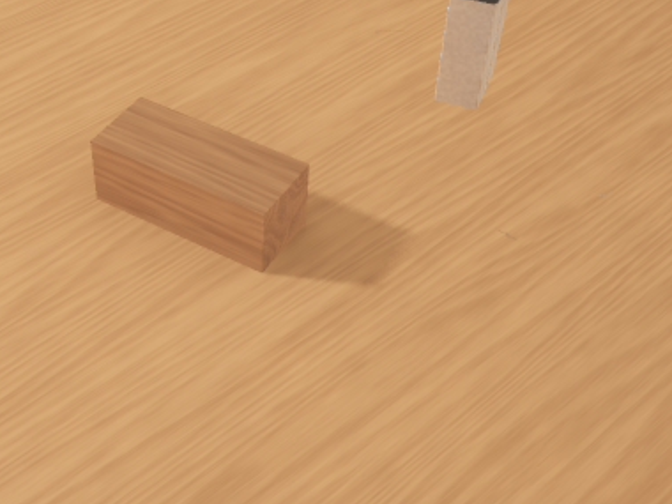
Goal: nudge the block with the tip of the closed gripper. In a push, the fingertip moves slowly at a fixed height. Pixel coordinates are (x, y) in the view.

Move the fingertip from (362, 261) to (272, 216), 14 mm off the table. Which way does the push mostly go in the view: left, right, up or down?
left

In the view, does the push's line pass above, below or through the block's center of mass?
Through it

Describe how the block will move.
It slides along with almost no turn.
